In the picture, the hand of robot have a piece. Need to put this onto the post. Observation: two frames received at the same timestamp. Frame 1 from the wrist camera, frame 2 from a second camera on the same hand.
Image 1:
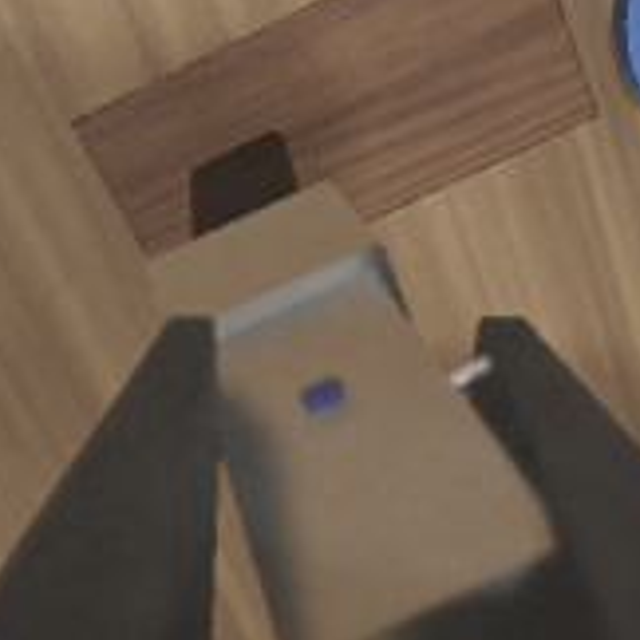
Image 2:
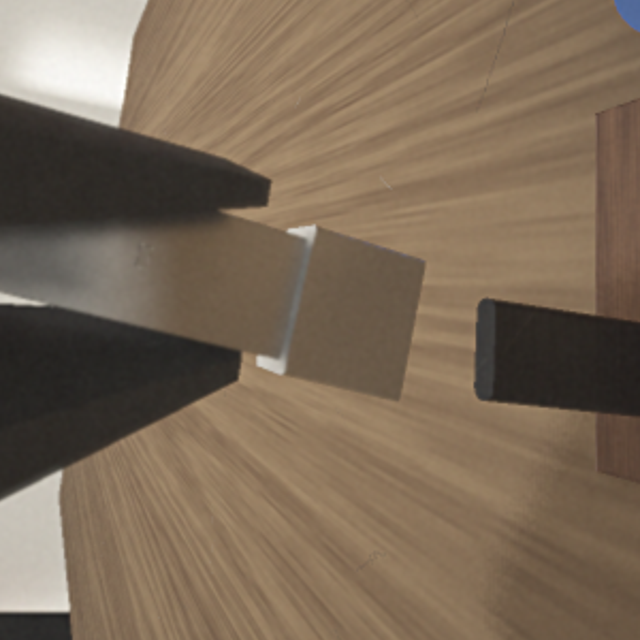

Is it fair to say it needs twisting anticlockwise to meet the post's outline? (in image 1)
Yes

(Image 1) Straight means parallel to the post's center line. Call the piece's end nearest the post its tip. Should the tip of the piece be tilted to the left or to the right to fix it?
The tip should be tilted to the right.

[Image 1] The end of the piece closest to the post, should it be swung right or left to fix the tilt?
It should be swung right.

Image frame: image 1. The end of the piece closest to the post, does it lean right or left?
It leans left.

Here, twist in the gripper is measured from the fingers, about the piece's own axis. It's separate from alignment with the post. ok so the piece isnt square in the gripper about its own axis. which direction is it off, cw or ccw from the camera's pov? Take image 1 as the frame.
ccw

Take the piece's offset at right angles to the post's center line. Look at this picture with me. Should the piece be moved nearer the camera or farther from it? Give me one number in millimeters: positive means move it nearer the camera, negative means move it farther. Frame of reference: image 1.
-4.3 mm

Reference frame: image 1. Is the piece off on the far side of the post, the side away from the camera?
No

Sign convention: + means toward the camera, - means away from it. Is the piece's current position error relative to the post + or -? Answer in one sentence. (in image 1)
The error is +.
